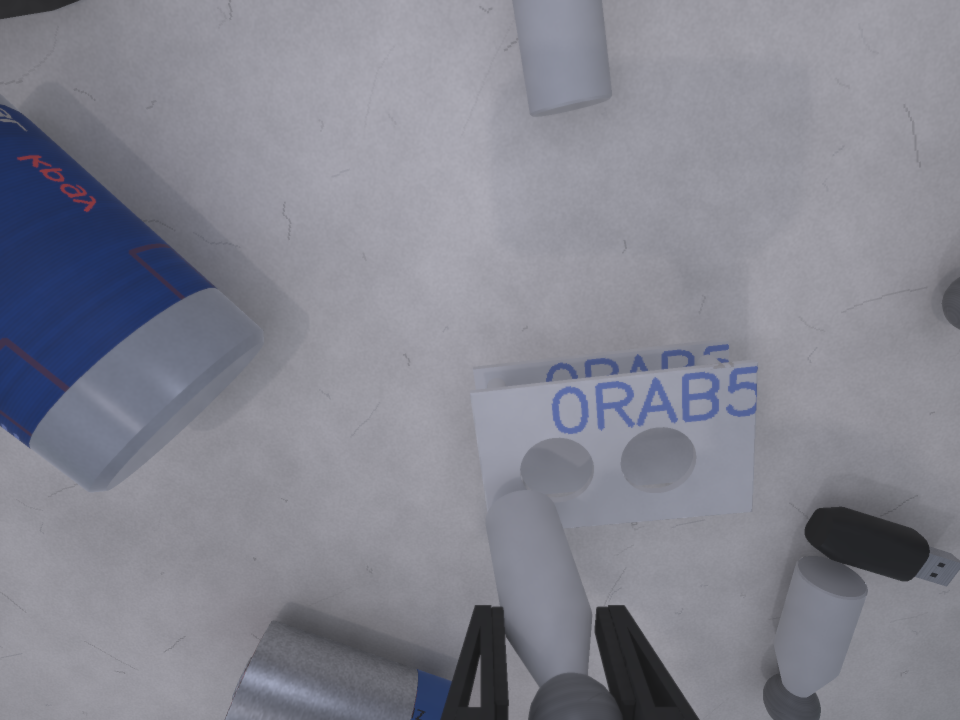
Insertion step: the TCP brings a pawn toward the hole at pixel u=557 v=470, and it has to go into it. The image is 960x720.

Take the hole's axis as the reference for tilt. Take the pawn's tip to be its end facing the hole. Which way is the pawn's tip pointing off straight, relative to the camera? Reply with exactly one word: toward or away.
toward
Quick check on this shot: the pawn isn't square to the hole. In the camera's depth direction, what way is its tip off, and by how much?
Toward the camera, 10°
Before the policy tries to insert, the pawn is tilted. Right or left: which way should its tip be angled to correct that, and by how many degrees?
Right, 7 degrees
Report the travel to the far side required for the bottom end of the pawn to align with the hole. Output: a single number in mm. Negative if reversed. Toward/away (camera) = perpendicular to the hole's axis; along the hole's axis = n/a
-8.1
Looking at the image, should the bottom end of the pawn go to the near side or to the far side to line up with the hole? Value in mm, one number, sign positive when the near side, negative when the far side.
8.1
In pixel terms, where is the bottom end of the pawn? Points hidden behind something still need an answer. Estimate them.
(520, 516)
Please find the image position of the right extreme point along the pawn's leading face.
(554, 510)
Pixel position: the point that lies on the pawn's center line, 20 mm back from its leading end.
(538, 586)
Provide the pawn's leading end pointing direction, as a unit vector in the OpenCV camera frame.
[-0.12, -0.46, 0.88]
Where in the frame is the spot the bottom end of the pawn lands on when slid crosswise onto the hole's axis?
(559, 482)
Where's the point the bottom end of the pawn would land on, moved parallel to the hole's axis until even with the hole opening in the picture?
(520, 503)
